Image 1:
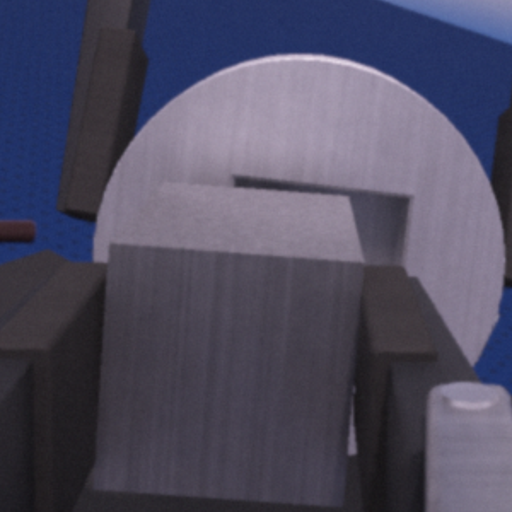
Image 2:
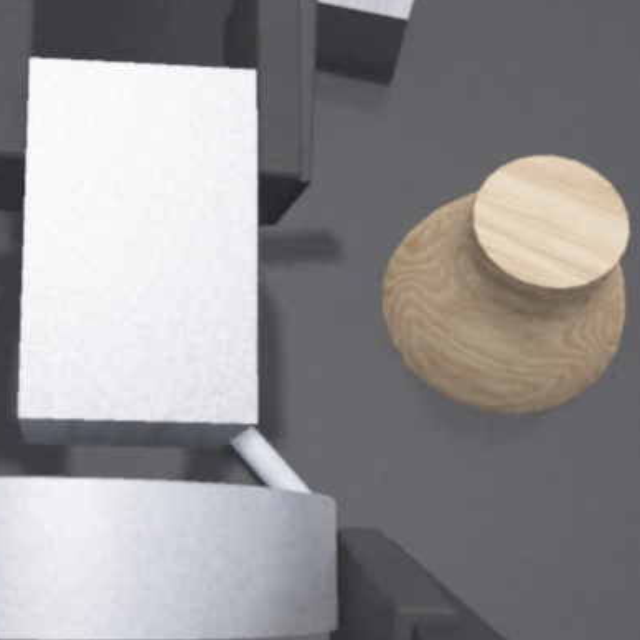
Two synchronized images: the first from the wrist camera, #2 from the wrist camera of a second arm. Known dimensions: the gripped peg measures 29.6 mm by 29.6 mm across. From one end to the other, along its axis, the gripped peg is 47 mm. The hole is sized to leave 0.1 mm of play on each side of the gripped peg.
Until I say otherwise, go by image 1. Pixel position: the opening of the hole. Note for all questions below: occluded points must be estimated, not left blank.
(312, 274)

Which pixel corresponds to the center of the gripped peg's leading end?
(249, 279)

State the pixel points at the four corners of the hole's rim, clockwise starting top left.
(234, 178), (410, 198), (388, 369), (215, 350)

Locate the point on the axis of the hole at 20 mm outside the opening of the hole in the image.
(313, 306)

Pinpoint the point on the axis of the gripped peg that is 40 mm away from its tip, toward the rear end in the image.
(231, 358)

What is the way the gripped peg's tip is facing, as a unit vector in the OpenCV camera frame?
[-0.02, -0.09, 1.00]

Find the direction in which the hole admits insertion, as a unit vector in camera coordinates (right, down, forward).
[-0.02, -0.10, 1.00]

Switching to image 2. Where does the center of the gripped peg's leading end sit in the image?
(130, 434)

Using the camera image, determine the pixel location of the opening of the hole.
(53, 499)

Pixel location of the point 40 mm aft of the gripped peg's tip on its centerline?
(134, 158)

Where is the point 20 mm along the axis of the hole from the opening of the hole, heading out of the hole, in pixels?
(57, 355)

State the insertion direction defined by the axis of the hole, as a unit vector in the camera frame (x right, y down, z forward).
[-0.02, 0.99, -0.16]

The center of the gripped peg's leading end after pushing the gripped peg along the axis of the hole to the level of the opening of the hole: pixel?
(129, 501)

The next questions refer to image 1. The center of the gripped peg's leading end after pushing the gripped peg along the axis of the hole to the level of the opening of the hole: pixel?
(252, 266)

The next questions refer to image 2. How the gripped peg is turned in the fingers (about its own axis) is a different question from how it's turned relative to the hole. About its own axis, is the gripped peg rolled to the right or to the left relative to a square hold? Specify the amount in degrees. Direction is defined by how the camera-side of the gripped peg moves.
Left, 3.9 degrees

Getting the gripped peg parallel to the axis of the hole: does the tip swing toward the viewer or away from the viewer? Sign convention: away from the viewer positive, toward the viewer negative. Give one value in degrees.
-0.3

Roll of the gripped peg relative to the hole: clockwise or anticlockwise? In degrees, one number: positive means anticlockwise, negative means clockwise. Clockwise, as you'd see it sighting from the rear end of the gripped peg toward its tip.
2.1

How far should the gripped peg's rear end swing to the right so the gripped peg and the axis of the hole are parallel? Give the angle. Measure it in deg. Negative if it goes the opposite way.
0.0

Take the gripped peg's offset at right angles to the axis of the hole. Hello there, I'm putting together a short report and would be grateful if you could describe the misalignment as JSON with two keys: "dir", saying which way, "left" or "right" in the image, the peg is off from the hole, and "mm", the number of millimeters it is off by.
{"dir": "right", "mm": 10.3}

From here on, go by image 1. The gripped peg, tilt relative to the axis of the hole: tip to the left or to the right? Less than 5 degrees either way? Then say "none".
none

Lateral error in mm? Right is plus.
-10.2 mm
